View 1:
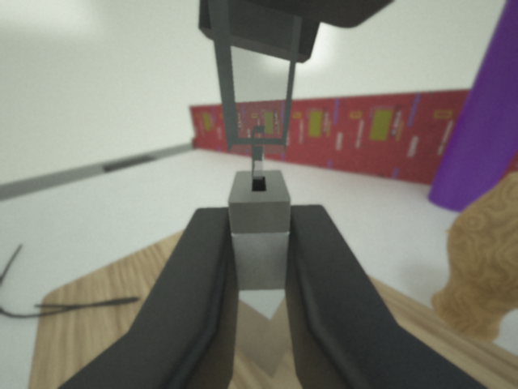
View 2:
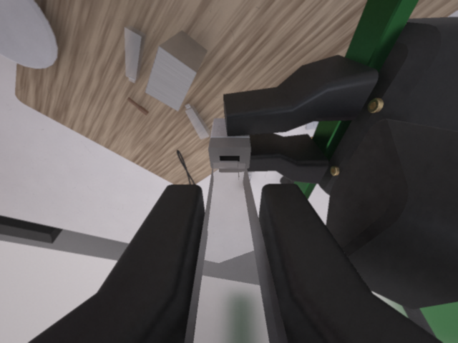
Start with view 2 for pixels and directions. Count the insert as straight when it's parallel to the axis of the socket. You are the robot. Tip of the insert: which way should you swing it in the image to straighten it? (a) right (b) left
a
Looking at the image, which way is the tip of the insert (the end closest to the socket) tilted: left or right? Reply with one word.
left
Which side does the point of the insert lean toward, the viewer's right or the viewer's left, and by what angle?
The viewer's left, 3°
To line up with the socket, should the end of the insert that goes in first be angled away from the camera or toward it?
toward
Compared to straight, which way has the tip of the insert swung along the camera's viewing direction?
Away from the camera
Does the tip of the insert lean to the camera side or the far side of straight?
It leans to the far side, by 2°.
